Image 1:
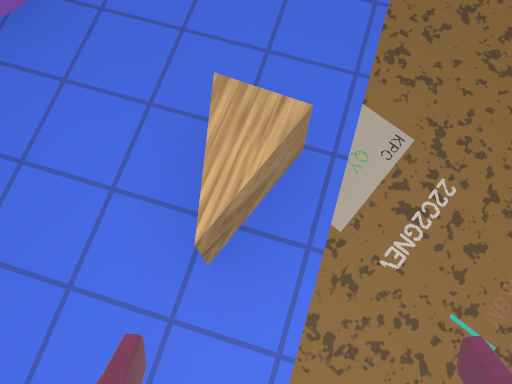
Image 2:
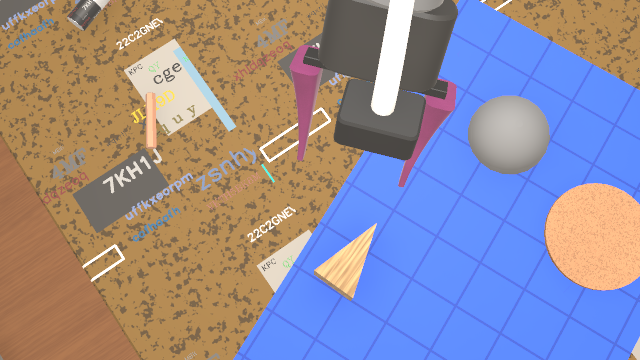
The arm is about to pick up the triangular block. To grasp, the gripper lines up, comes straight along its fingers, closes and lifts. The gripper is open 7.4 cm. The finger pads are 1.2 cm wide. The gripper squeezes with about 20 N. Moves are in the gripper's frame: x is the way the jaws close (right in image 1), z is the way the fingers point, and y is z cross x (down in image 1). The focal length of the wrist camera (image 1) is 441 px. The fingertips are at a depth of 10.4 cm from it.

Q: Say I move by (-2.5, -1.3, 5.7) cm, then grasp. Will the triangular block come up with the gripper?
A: Yes.

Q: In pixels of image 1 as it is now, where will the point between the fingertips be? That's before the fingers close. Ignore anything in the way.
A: (215, 207)

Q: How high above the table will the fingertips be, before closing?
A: 2.2 cm

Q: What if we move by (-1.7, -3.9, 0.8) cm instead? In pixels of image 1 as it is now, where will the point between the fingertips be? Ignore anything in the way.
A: (228, 185)

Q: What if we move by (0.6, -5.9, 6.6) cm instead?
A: (307, 68)

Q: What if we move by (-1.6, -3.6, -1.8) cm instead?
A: (222, 253)
